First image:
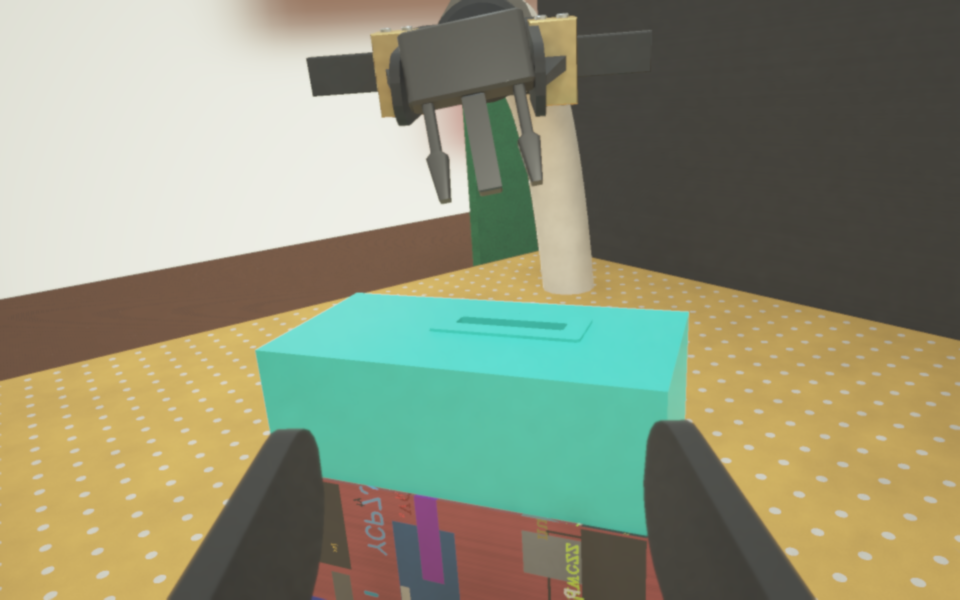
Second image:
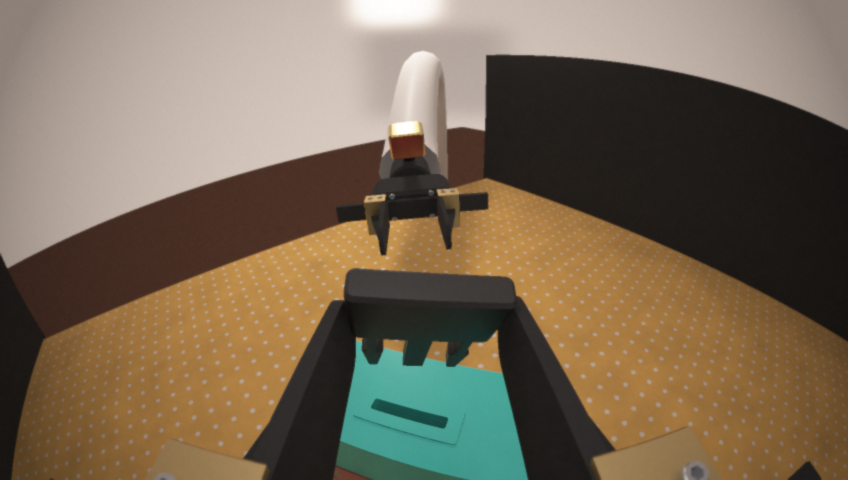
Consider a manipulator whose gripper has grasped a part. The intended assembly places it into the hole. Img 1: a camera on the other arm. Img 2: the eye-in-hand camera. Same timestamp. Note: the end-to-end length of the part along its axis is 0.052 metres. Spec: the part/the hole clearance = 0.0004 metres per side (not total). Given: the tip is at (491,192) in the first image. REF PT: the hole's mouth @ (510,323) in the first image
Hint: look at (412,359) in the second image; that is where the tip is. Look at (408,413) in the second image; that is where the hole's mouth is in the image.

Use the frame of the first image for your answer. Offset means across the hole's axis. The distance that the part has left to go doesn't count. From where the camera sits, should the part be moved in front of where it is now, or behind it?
in front

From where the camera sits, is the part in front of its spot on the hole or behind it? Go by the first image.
behind

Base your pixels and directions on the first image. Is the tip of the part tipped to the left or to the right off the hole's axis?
right

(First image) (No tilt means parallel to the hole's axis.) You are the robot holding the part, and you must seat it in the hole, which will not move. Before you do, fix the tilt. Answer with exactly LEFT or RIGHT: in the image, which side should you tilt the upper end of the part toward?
RIGHT

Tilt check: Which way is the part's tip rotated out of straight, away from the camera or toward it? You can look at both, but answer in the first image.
The tip is rotated 24° toward the camera.

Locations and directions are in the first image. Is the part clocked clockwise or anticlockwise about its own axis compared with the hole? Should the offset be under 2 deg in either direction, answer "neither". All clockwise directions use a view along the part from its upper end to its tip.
anticlockwise

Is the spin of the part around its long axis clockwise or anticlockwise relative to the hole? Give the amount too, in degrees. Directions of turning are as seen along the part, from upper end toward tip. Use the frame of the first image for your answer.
20 deg anticlockwise

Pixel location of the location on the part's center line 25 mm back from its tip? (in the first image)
(475,110)

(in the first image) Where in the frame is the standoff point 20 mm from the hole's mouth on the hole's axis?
(507,260)

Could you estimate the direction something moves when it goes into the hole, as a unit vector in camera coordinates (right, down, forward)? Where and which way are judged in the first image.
[0.07, 0.95, 0.31]

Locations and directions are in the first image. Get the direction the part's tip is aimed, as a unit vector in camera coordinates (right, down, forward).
[0.18, 0.98, -0.10]

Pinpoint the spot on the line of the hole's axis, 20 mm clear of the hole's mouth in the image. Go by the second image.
(405,388)

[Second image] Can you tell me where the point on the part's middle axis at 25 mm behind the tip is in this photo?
(420,333)

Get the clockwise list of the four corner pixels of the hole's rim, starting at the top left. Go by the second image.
(375,397), (448,417), (444,429), (370,408)

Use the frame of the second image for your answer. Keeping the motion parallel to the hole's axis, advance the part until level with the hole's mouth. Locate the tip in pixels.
(417,416)

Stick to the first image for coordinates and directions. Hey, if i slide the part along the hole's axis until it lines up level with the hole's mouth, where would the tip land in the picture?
(498,322)

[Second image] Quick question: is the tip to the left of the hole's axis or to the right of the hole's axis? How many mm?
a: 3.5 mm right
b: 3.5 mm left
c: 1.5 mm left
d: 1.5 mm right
a

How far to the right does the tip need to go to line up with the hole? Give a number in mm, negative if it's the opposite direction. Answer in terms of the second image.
-3.5

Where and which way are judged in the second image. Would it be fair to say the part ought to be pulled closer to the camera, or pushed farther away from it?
pushed
